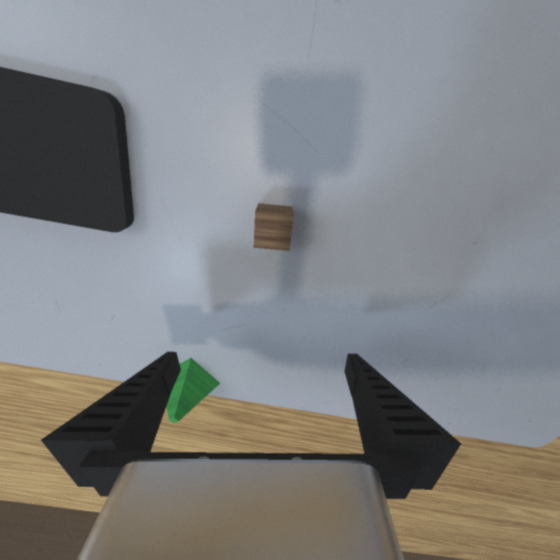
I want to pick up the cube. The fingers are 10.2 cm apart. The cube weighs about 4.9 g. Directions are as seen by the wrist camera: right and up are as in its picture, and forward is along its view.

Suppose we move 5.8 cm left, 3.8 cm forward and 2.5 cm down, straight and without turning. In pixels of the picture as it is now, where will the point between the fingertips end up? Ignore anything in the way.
[190, 377]

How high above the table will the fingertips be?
1.9 cm

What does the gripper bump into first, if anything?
Nothing
